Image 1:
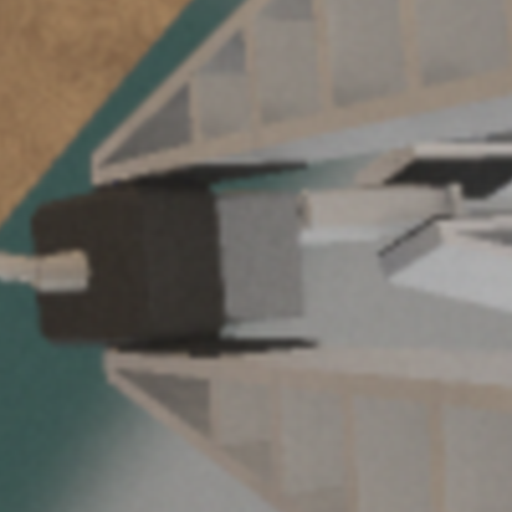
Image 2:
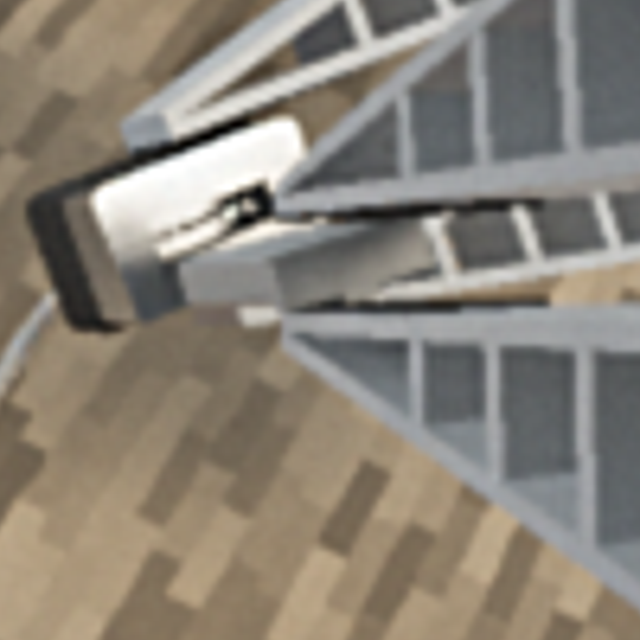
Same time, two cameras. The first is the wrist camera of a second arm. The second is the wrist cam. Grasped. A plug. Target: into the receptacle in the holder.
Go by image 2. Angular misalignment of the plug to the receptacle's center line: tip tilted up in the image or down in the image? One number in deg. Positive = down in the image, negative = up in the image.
0
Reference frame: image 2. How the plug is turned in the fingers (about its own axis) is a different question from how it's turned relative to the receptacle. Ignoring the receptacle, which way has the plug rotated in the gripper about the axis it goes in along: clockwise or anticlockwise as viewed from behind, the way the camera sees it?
anticlockwise
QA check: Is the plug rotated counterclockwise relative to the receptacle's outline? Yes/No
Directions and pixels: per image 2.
No
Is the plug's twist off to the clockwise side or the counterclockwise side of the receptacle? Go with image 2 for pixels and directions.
clockwise
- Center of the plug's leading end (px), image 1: (277,219)
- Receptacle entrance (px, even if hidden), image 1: (242,259)
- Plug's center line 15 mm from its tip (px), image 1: (363,215)
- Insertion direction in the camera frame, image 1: [-0.90, 0.08, -0.42]
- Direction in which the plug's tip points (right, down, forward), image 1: [-0.90, 0.08, -0.43]
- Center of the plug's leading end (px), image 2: (244,265)
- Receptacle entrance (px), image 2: (217,220)
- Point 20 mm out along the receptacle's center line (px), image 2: (291,211)
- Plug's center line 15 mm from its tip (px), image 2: (302,263)
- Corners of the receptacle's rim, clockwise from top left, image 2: (148,222), (267,174), (283,218), (164,266)
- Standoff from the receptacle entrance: 7 mm
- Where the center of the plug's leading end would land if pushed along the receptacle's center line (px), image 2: (219,267)
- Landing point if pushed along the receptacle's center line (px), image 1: (232,221)
